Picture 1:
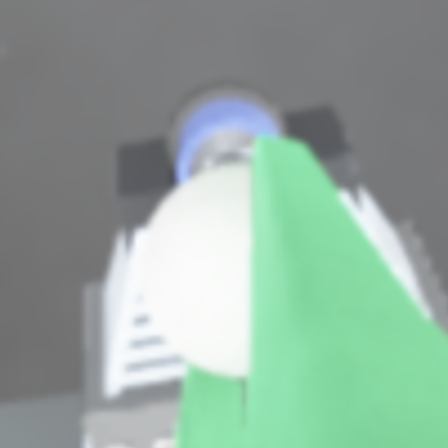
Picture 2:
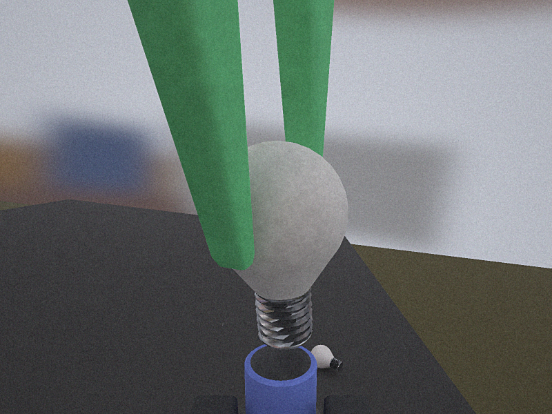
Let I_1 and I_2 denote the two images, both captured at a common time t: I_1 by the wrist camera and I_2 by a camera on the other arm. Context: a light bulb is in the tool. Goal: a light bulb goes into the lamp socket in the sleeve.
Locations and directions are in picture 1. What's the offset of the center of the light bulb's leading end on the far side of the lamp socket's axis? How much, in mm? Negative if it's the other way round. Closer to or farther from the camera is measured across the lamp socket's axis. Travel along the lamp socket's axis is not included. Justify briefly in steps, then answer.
Picture 1: leading end at [242, 179], lamp socket at [233, 170]
Picture 2: leading end at [285, 332], lamp socket at [280, 360]
Let g be the gap along the axis, d the offset away from picture 1's camera, and s the offset to the right in picture 1
s ≈ 1.1 mm
In picture 1 it looks 1.5 mm out along the axis: 0.27 g + 0.96 d - 0.01 s = 1.5
In picture 2 it looks 5.6 mm out along the axis: 0.83 g - 0.56 d + 0.01 s = 5.6
Solving: g = 6.6 mm, d = -0.3 mm
Final answer: -0.3
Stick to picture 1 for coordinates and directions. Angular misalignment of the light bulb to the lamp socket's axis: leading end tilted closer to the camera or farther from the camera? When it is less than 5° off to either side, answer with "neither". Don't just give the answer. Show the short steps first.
Leading end at [242, 179]
30 mm back along its center line: [248, 279]
If it were straight, that would be at [257, 246]
The difference has a component of 30.9 px farther from the camera
At about 7.64 px/mm, that's 30.9 / 7.64 = 4.0 mm
Its rear end leans asin(4.0 / 30) = 8° that way, so its leading end points closer to the camera
Final answer: Closer
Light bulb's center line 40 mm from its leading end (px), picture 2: [272, 147]
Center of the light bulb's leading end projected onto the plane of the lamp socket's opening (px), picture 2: [285, 359]
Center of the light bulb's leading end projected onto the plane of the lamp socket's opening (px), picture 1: [240, 167]
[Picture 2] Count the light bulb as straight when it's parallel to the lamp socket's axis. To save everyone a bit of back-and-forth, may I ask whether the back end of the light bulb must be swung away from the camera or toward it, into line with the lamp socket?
Away
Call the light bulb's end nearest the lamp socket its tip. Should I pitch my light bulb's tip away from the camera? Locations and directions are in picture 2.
No.
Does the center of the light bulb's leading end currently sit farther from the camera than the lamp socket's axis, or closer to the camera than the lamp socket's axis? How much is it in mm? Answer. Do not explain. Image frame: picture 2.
Farther, 0.3 mm
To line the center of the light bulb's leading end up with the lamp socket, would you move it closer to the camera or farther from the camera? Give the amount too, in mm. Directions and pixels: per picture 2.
Closer, 0.3 mm
